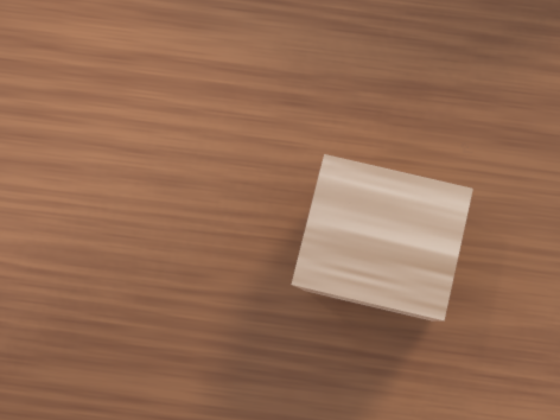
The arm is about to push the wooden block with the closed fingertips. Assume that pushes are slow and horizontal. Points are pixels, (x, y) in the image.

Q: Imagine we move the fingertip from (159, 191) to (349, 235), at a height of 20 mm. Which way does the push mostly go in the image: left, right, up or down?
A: right

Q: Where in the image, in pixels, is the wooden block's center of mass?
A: (382, 243)

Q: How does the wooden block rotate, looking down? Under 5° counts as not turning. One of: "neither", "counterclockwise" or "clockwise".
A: neither
